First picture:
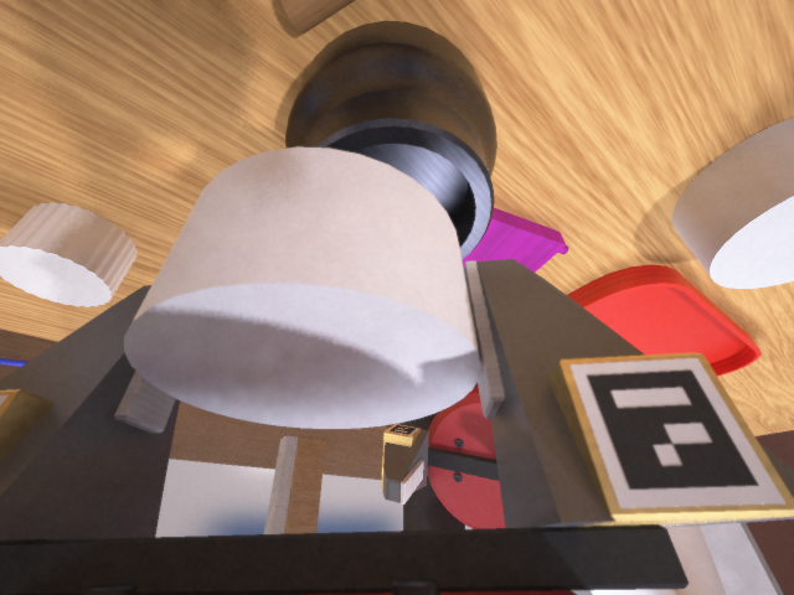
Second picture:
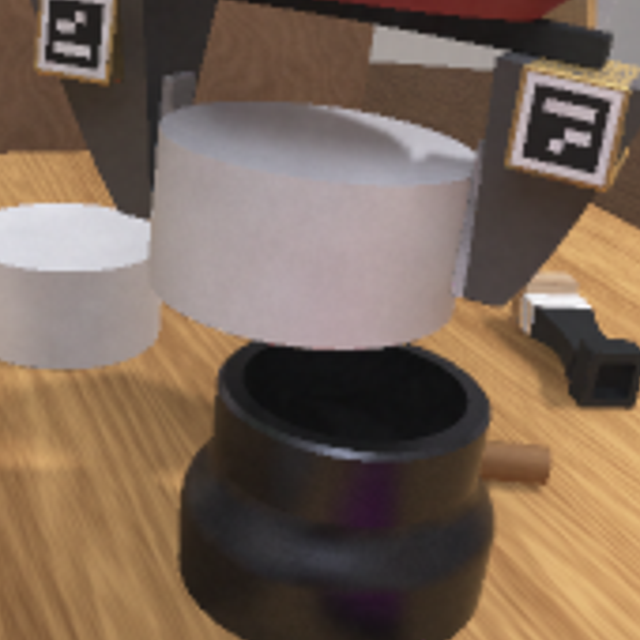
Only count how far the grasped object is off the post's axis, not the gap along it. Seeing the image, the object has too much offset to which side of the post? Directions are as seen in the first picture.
The left
